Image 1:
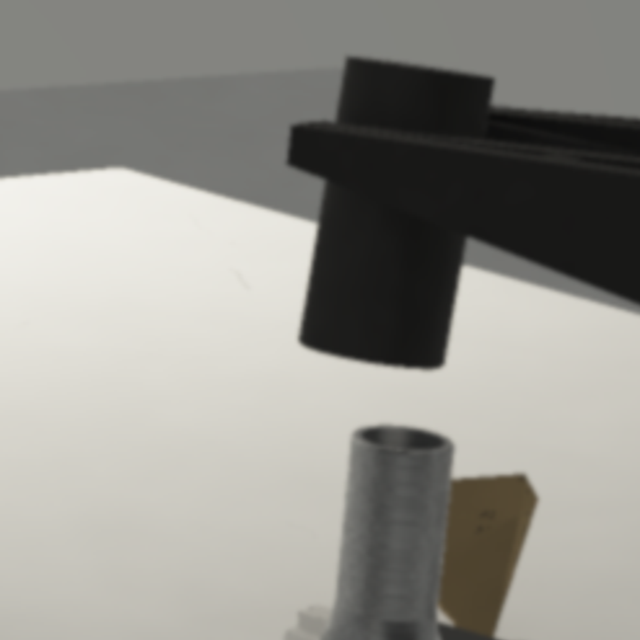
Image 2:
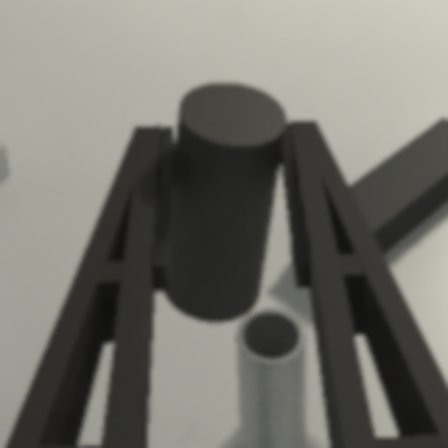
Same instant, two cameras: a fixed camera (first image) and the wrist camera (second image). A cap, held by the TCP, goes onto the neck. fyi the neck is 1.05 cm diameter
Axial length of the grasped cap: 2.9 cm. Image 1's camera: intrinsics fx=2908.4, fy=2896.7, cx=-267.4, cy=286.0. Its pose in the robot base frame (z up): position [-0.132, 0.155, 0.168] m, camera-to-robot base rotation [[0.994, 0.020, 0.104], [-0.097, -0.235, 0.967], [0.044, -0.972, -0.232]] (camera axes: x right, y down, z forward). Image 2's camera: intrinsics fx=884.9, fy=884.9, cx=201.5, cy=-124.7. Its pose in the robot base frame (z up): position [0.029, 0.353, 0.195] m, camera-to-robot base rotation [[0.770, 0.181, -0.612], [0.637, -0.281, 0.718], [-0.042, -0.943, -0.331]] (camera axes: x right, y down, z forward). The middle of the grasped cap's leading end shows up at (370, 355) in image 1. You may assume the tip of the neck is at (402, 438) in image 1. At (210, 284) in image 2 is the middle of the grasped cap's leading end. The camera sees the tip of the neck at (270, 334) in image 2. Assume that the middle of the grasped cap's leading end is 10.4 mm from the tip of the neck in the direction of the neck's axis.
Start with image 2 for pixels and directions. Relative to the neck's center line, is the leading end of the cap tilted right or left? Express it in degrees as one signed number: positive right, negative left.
-8
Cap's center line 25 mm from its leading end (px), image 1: (412, 109)
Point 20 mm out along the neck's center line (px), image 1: (422, 250)
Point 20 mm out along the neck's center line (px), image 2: (268, 226)
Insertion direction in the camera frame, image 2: [0.04, 0.94, 0.33]
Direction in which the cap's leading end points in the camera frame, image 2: [-0.10, 0.94, 0.33]
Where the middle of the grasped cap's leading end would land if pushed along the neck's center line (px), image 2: (213, 339)
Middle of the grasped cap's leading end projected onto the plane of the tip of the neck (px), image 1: (360, 454)
